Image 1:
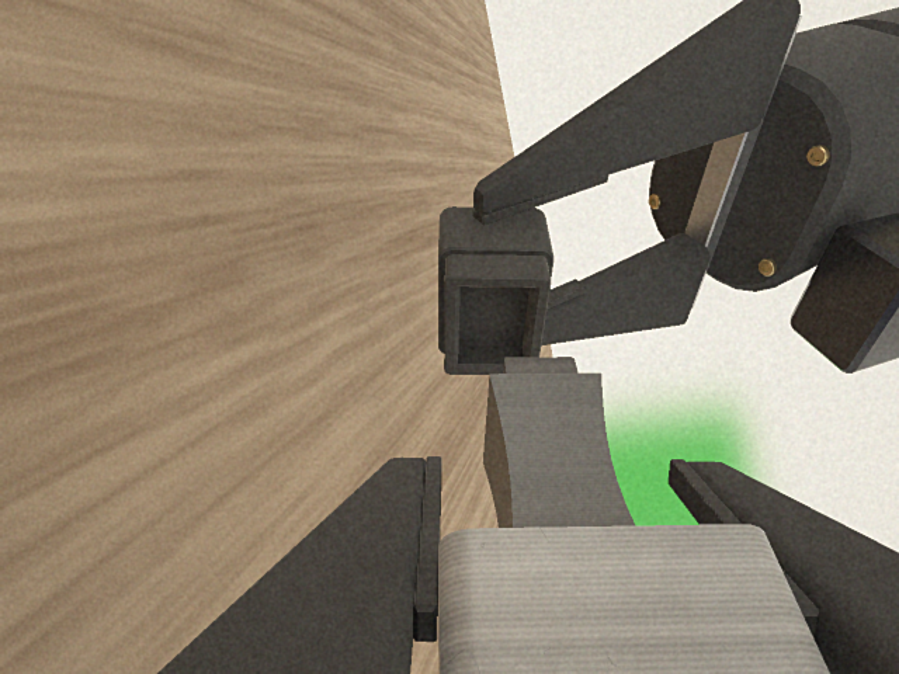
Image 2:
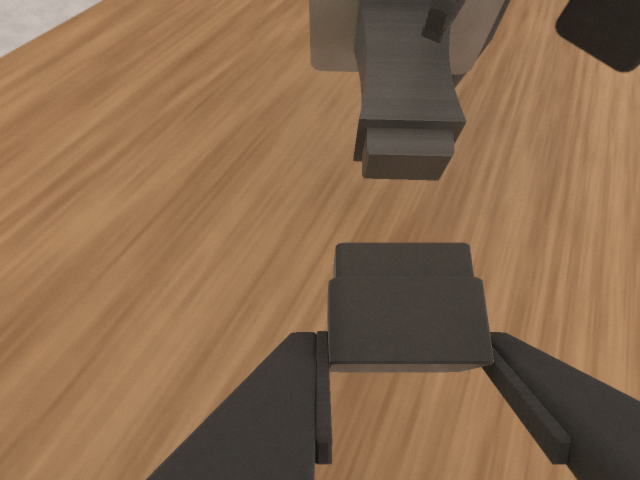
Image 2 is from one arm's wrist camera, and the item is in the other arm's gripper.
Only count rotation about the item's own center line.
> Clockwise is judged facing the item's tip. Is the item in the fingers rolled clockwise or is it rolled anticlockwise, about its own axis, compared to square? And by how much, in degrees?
0°
